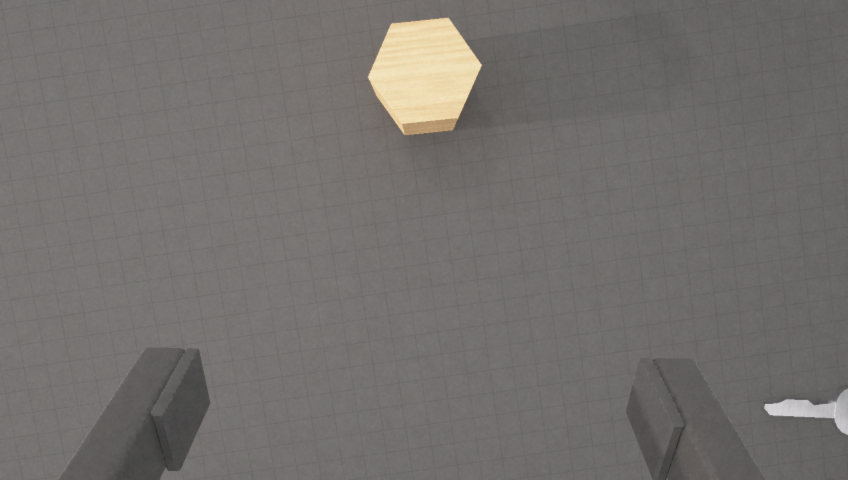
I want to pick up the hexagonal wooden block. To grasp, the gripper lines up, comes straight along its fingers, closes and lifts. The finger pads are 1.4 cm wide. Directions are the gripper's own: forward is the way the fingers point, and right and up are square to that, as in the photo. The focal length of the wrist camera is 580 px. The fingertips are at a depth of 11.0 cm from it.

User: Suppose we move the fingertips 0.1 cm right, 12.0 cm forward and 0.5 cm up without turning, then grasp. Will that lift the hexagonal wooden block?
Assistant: No.
